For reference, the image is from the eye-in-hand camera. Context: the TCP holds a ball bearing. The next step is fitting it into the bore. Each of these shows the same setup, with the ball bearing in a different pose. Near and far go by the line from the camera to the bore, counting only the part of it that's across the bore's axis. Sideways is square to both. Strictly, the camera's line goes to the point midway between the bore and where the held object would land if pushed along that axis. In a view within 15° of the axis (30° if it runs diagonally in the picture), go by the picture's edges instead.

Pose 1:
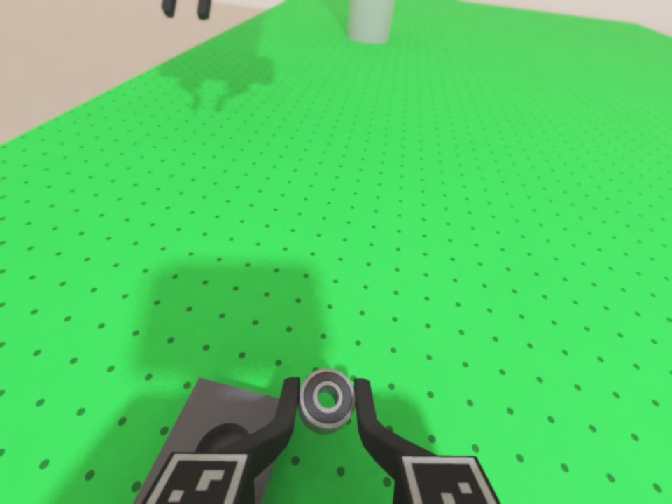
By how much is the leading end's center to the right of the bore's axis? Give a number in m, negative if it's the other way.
0.0308
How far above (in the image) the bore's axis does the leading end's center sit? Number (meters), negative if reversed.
0.0134
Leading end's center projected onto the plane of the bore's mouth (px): [323, 411]

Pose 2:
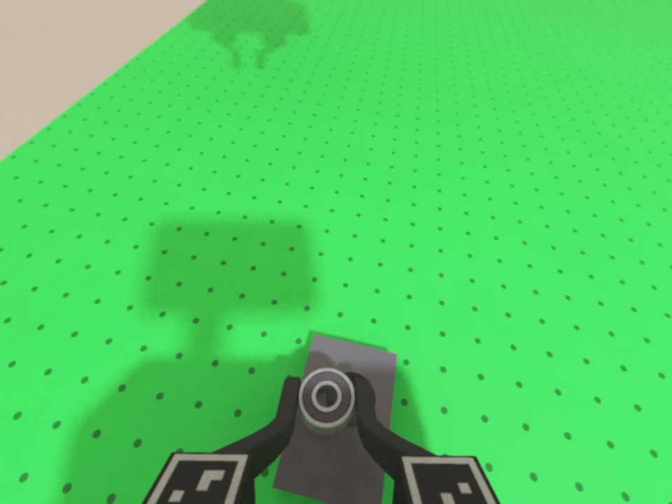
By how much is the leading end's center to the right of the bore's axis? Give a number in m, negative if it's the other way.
-0.0091
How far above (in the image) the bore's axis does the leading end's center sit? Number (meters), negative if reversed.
-0.0037
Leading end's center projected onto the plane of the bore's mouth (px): [325, 409]

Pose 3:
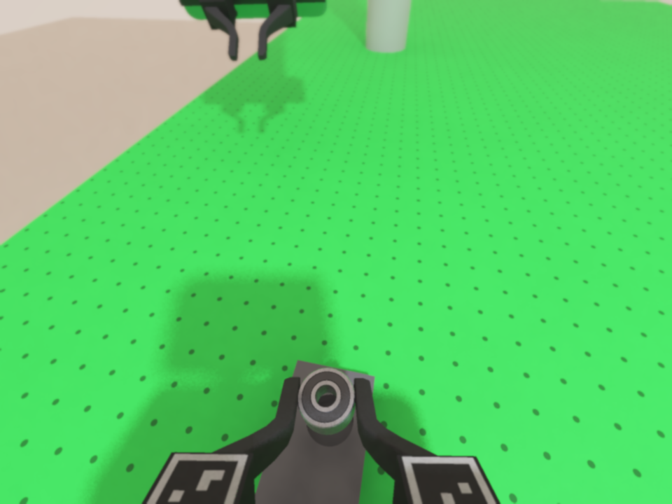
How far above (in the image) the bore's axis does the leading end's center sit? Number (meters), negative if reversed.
-0.0019
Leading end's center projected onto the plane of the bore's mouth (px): [329, 424]

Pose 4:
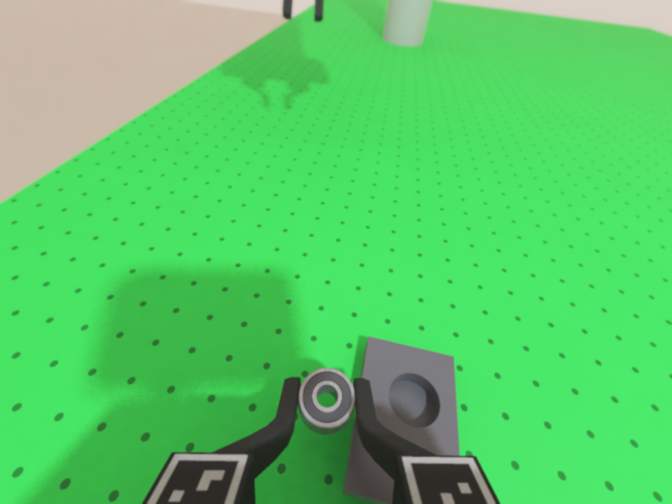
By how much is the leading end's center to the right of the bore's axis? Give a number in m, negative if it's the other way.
-0.0249
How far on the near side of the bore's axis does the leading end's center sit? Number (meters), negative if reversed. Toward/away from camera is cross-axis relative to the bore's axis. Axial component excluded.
0.0205
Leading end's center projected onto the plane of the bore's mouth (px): [324, 409]

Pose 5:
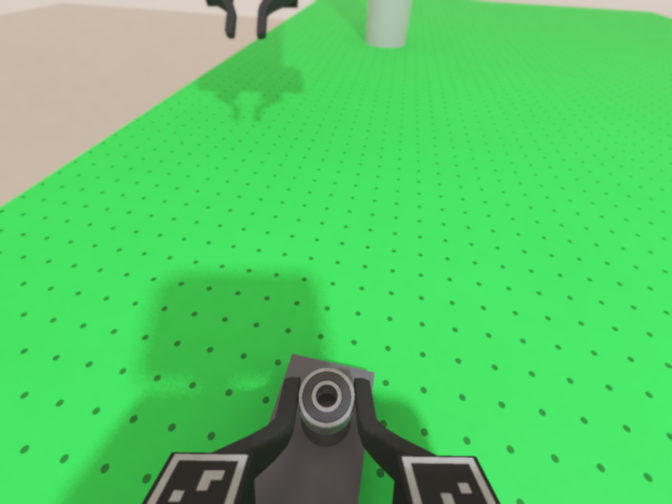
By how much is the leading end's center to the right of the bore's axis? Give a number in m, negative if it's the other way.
0.0000
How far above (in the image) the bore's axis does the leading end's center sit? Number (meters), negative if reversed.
0.0001
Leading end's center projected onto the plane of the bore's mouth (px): [326, 416]

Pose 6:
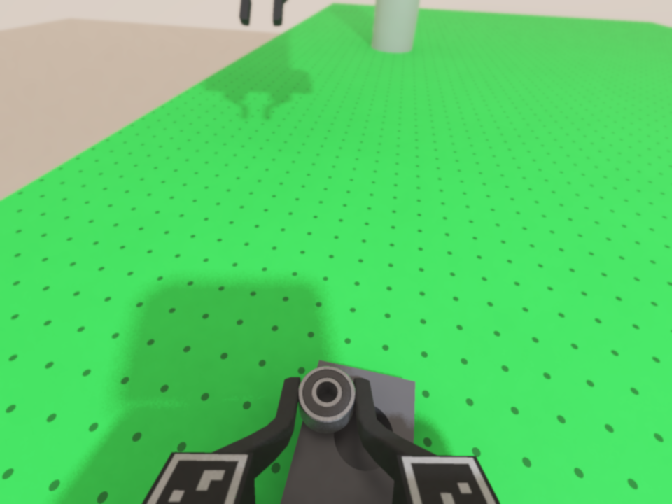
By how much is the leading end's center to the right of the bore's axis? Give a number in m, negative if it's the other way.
-0.0131
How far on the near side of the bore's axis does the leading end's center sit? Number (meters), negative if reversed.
-0.0060
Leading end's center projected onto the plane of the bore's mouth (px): [326, 405]

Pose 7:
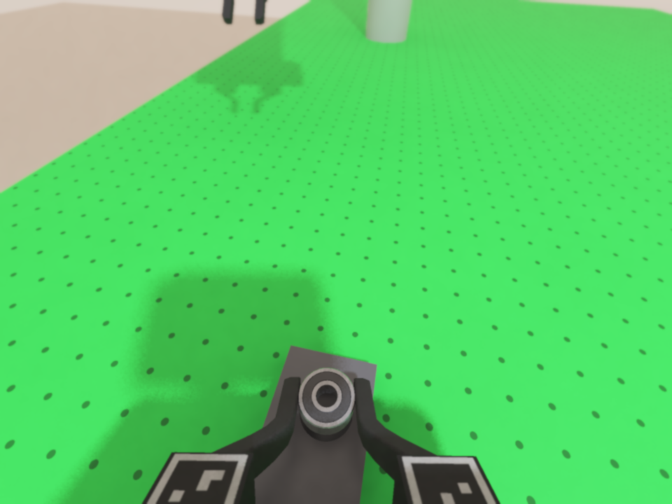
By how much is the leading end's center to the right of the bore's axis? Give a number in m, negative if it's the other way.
0.0000
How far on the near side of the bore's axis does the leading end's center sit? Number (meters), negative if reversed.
0.0000
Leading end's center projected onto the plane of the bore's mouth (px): [326, 410]

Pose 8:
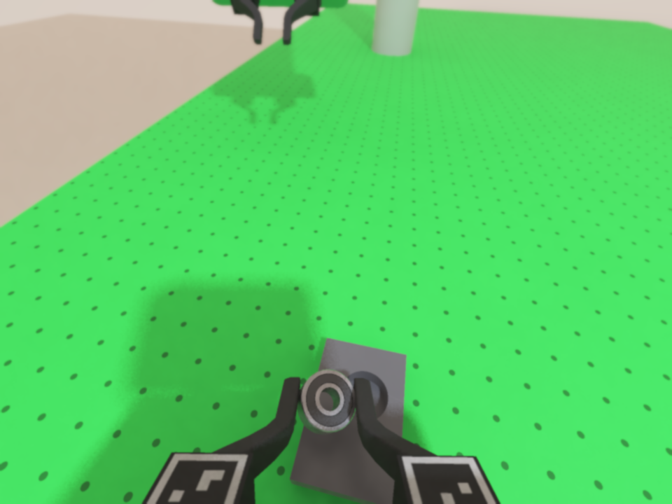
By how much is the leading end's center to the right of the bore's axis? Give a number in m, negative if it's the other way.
-0.0137
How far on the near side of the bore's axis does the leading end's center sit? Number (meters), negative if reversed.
0.0104
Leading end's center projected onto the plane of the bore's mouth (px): [323, 416]
